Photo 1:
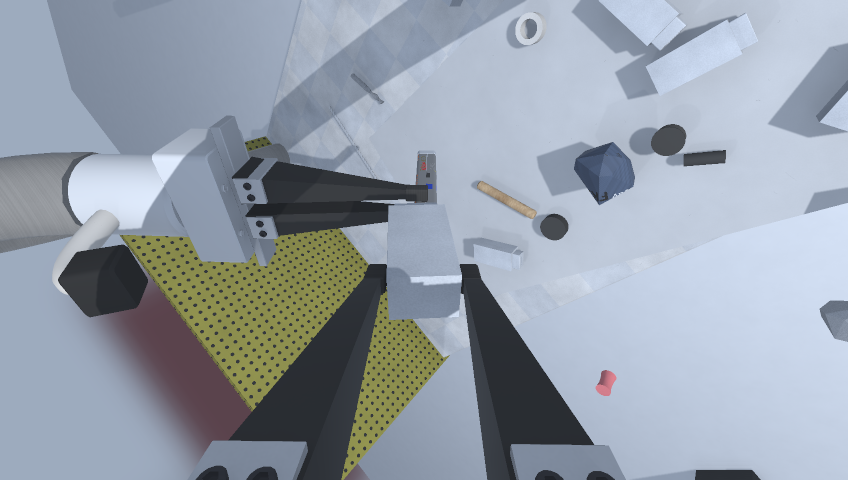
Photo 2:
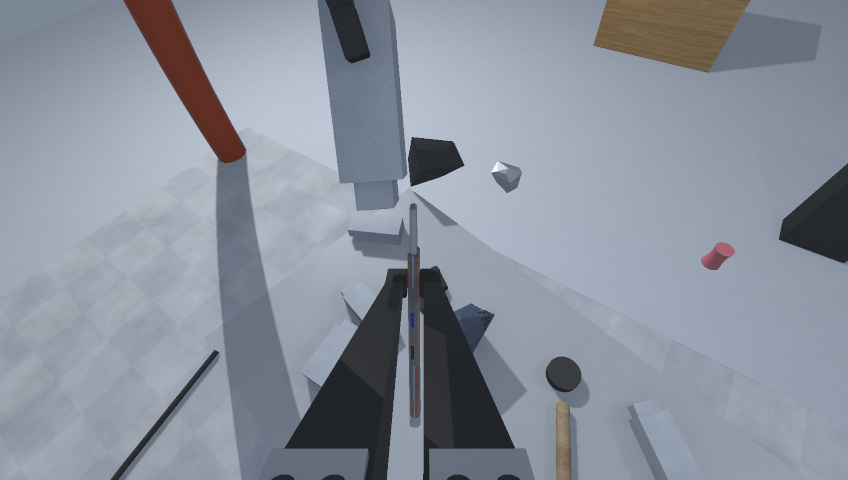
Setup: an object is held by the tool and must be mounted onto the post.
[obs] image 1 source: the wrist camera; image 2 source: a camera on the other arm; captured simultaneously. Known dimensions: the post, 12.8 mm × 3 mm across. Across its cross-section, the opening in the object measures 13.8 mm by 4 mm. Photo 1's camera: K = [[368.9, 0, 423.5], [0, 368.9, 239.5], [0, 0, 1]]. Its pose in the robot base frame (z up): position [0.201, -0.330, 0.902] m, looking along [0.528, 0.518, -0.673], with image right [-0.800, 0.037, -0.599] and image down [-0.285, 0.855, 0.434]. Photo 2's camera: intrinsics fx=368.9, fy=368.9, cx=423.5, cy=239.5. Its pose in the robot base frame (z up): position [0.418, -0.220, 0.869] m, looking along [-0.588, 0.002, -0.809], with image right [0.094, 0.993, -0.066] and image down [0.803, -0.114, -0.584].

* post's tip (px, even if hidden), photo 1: (424, 231)
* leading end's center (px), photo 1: (415, 213)
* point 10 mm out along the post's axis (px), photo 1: (424, 242)
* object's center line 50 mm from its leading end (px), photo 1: (421, 268)
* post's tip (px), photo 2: (413, 206)
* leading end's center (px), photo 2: (379, 205)
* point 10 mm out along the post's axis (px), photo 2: (413, 182)
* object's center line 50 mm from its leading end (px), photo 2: (366, 71)
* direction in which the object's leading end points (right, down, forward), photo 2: [0.07, 0.97, 0.23]
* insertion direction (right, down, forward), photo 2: [0.00, 0.95, 0.31]
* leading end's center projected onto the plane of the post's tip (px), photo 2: (379, 209)
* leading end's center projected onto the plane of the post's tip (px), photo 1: (416, 212)
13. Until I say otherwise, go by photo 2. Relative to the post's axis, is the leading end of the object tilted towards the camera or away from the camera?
towards
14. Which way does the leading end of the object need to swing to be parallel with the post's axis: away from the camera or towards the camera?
away
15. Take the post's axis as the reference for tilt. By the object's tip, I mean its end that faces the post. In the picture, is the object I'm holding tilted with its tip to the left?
No
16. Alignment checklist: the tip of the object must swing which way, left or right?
left
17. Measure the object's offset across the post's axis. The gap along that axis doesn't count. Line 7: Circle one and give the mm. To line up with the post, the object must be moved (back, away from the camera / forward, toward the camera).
Back, away from the camera, 4 mm
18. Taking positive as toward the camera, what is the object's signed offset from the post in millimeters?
+4 mm
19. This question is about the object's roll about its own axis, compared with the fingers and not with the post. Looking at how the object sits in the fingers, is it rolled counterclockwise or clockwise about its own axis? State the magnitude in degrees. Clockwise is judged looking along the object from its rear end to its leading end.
clockwise, 1 deg
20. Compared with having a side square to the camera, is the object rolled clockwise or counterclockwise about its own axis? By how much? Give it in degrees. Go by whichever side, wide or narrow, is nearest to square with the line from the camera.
clockwise, 8 deg
